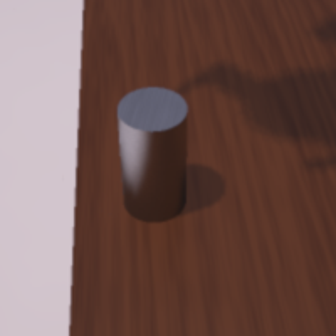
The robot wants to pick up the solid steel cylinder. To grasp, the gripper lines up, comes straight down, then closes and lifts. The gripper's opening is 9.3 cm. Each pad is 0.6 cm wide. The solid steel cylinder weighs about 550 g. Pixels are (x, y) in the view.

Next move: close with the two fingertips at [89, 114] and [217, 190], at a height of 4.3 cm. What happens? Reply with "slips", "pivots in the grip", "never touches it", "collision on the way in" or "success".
success
